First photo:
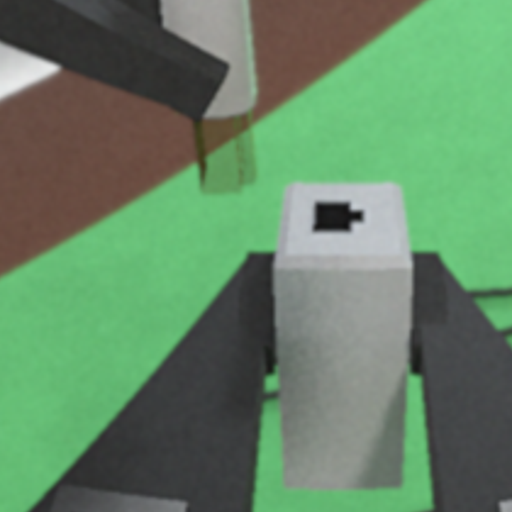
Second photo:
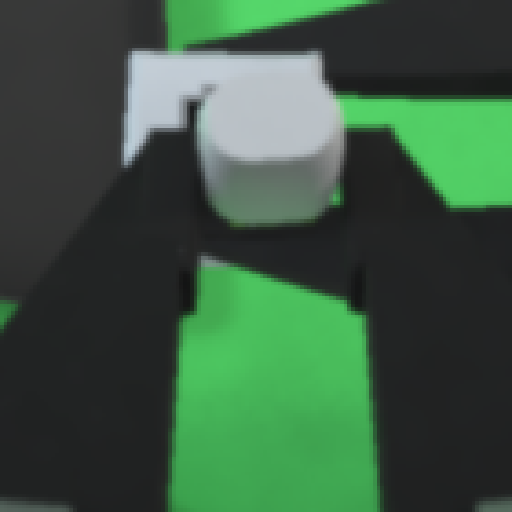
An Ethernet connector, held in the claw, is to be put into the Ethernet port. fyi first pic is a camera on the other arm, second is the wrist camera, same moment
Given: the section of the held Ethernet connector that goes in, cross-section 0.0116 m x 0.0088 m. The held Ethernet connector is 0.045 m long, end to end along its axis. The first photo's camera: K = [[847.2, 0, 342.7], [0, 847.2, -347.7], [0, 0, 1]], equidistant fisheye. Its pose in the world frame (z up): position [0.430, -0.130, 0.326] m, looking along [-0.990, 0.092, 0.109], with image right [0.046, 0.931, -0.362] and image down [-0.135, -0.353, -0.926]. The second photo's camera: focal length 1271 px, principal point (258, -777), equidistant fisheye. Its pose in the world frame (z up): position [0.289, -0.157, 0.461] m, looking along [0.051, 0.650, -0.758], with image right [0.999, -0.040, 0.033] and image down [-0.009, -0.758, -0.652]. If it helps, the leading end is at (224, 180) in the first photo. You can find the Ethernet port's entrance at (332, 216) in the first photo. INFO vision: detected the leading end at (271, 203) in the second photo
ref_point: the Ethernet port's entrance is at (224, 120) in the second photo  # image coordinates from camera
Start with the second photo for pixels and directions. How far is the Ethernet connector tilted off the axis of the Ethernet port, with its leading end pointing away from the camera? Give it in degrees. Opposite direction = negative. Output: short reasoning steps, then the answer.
Leading end at (271, 203)
30 mm back along its center line: (271, 149)
If it were straight, that would be at (277, 134)
The difference has a component of 14.6 px toward the camera
At about 7.1 px/mm, that's 14.6 / 7.1 = 2.1 mm
Its tail end leans asin(2.1 / 30) = 4° that way, so its leading end points away from the camera
=> 4

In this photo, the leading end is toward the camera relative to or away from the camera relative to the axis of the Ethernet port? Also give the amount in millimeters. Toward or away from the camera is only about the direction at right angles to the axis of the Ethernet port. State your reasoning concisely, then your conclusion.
The second photo: leading end at (271, 203), Ethernet port at (224, 120)
The first photo: leading end at (224, 180), Ethernet port at (332, 216)
Let g be the gap along the axis, d the offset away from the second photo's camera, and s the offset to the right in the second photo
s ≈ 7.2 mm
In the second photo it looks -13.0 mm out along the axis: 0.37 g + 0.93 d - 0.04 s = -13.0
In the first photo it looks 6.0 mm out along the axis: 0.86 g - 0.01 d - 0.5 s = 6.0
Solving: g = 11.0 mm, d = -18.0 mm
=> Toward, 18.0 mm

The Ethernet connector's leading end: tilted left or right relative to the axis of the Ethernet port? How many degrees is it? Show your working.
Leading end at (271, 203)
30 mm back along its center line: (271, 149)
If it were straight, that would be at (277, 134)
The difference has a component of 5.7 px left
At about 8.28 px/mm, that's 5.7 / 8.28 = 0.7 mm
Its tail end leans asin(0.7 / 30) = 1° that way, so its leading end points right
=> Right, 1 degree

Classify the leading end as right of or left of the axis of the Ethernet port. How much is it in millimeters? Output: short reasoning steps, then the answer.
Leading end at (271, 203), Ethernet port at (224, 120)
Gap along the axis ≈ 10.8 mm
Pushed straight in, it lands at (270, 224)
Its miss has a component of 47.9 px right
Scale that way ≈ 6.67 px/mm
Offset = 47.9 / 6.67 = 7.2 mm
=> Right, 7.2 mm

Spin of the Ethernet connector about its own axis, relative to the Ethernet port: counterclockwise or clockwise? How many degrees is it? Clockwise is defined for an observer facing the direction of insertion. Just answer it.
Counterclockwise, 4 degrees
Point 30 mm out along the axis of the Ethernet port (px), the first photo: (331, 68)
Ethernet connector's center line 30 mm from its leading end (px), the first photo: (206, 16)
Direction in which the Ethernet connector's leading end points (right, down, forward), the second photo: [0.01, 0.85, 0.53]
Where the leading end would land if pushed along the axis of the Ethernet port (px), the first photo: (226, 232)
